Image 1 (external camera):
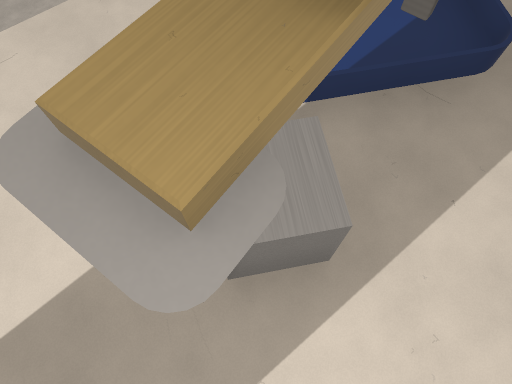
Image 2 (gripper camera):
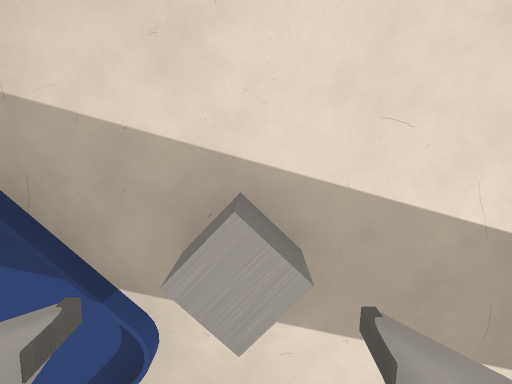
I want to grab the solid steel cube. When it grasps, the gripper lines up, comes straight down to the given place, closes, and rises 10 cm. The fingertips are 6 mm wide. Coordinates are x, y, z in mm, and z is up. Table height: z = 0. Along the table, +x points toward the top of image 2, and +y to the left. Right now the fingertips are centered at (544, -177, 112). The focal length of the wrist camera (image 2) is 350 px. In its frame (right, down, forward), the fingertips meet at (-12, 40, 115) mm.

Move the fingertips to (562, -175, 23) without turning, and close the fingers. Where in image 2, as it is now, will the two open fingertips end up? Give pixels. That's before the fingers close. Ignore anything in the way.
(154, 201) and (314, 206)

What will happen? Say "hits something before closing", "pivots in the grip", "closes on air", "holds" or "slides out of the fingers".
slides out of the fingers

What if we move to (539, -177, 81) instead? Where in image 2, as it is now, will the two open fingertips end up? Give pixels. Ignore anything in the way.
(119, 285) and (338, 291)

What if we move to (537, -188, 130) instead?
(91, 367) and (417, 377)

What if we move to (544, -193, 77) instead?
(161, 268) and (375, 274)

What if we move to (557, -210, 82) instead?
(198, 243) and (422, 250)

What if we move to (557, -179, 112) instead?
(85, 273) and (368, 282)

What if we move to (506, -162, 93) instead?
(77, 375) and (304, 382)
